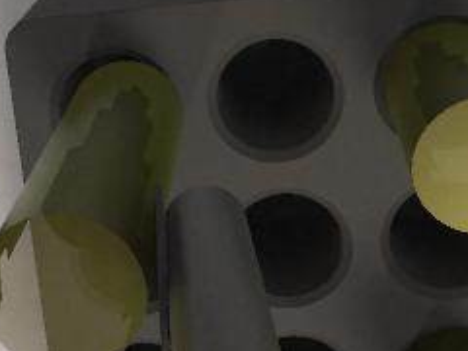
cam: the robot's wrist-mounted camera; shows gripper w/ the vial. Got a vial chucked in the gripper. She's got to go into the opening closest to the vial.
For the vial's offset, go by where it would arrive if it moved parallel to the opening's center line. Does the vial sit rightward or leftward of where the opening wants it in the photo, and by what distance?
Rightward, 3.2 mm
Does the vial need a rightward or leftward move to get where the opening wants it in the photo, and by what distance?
Leftward, 3.2 mm
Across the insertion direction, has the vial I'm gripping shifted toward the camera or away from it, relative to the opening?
It has shifted toward the camera.
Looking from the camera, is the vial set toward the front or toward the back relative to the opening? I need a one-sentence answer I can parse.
It is set toward the front.
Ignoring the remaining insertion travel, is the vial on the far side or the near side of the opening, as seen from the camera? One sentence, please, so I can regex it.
It is on the near side.
